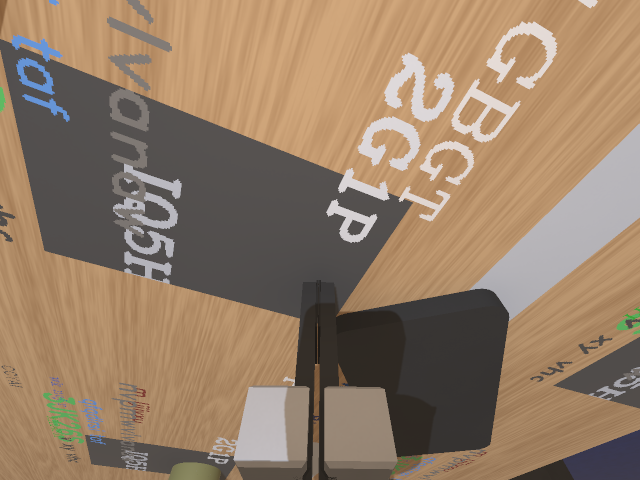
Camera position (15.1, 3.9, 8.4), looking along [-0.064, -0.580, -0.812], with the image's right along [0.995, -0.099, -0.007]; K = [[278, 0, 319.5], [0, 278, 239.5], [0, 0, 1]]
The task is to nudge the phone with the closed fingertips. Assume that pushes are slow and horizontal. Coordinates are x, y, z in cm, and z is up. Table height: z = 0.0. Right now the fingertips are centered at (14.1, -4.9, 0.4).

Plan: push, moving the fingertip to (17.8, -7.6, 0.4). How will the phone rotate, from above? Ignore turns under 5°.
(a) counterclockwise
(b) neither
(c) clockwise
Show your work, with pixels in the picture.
The push goes from (318, 299) to (403, 334).
In the picture, it goes mostly right.
The center of mass is at (424, 396).
The push's line passes above the center of mass.
Pushing right, above the center of mass, turns it clockwise.
Answer: c
